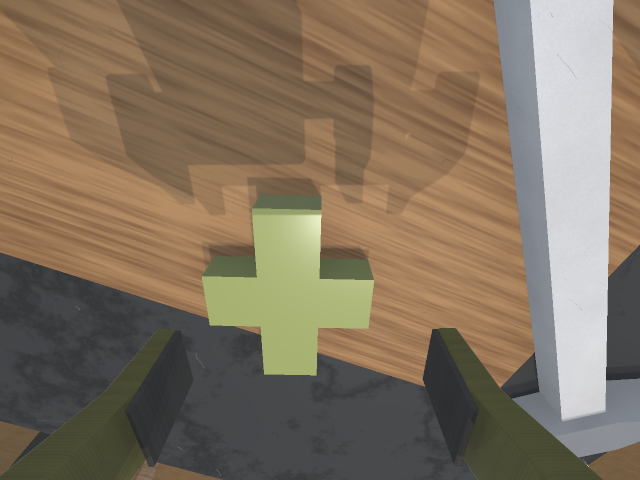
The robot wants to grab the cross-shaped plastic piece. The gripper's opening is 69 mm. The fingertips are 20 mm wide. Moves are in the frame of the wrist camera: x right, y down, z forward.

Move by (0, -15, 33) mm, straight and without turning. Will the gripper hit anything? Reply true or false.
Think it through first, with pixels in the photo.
Path of the gripper's tip: (307, 355) to (310, 284)
Height above the table: 74 mm to 38 mm
Nothing is in the way.
Answer: false

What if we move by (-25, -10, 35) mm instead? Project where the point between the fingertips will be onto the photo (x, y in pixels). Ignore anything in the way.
(248, 296)

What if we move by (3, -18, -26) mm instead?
(317, 313)

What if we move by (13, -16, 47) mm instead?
(340, 278)

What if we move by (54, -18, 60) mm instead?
(422, 270)

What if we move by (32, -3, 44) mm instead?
(383, 309)
